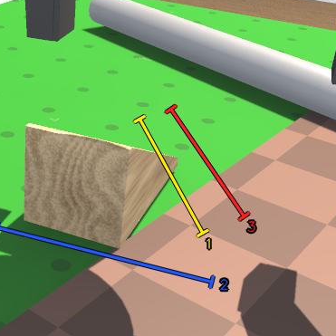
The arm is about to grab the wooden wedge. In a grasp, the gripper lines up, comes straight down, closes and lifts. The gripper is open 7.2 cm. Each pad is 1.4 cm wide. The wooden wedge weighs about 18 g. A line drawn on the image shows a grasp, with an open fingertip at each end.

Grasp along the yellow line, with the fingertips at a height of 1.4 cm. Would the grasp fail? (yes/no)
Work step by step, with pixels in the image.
Open fingertips: [139, 119] and [202, 233]
Way in: clear.
The fingers overlap it by 0.8 cm from their tips.
They meet a corner or a slope.
That's too steep for friction to hold.
Answer: yes
